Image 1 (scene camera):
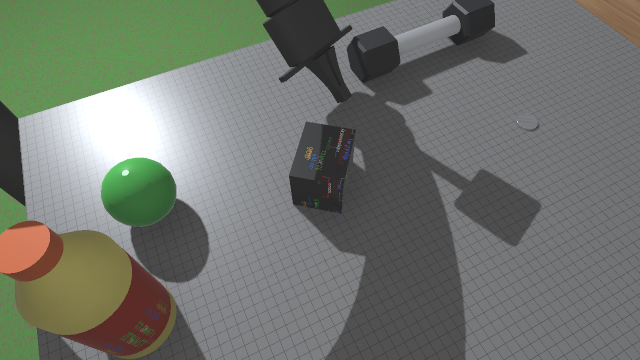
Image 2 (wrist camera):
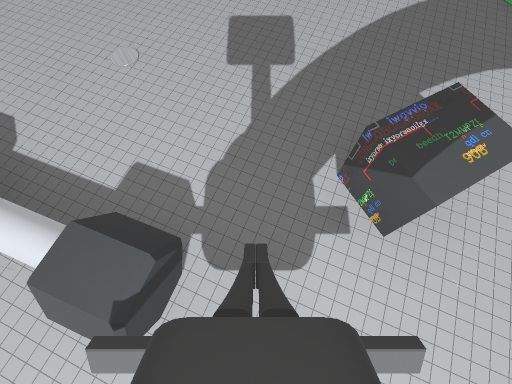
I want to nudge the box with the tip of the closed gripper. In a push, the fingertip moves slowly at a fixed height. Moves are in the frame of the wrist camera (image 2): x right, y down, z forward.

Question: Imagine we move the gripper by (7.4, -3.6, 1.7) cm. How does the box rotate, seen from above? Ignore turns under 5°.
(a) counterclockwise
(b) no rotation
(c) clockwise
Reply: b

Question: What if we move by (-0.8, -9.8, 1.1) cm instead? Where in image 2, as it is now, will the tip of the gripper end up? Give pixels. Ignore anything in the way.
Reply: (243, 91)

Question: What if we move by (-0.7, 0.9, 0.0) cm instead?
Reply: (244, 272)
